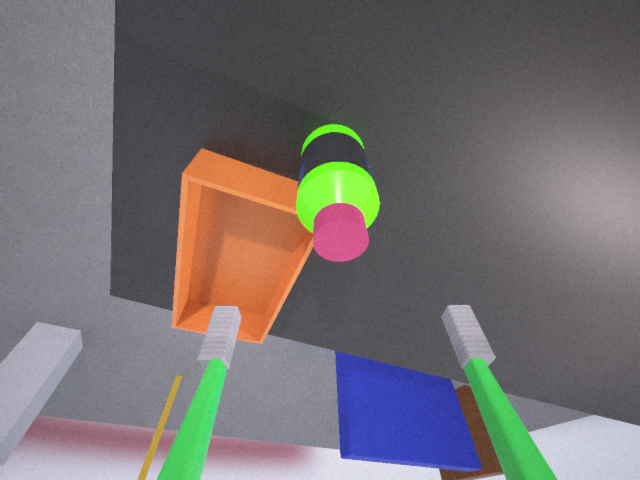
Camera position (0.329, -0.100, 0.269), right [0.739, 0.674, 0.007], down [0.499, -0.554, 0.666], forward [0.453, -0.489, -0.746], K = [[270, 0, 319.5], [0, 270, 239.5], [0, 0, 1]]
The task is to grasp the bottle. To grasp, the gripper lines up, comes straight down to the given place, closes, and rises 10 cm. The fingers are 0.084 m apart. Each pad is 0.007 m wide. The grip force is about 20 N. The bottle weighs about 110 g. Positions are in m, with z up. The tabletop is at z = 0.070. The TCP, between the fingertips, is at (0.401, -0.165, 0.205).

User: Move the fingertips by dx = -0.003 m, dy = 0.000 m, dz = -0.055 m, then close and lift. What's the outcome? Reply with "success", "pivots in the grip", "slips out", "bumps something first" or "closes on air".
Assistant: success

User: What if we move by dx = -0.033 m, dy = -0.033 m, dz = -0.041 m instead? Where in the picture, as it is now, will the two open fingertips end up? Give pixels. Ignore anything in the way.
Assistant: (168, 246) and (327, 246)

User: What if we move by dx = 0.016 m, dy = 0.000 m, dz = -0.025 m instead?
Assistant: (277, 280) and (442, 280)
